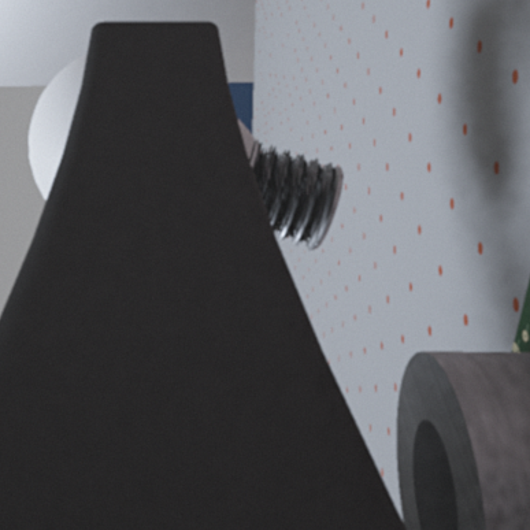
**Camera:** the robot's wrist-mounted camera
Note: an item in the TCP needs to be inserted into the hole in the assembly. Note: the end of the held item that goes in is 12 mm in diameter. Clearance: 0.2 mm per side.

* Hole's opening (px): (433, 493)
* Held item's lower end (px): (327, 209)
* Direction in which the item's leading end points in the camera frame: [0.95, 0.31, -0.06]
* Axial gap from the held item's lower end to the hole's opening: 0.0042 m
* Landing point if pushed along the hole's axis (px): (360, 209)
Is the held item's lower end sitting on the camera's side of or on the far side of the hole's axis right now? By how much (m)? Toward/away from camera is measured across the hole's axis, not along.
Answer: 0.0231 m to the far side
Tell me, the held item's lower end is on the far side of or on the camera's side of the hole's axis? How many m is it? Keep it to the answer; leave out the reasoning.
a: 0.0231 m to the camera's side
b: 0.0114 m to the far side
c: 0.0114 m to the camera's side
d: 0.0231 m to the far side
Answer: d
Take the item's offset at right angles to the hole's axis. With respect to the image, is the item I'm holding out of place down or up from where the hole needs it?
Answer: up
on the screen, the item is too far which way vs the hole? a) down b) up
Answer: b
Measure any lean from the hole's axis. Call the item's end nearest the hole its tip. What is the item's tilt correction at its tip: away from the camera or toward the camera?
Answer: The tip needs 5° toward the camera.
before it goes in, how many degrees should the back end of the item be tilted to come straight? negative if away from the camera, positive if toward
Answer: -5°
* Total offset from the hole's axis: 0.0373 m
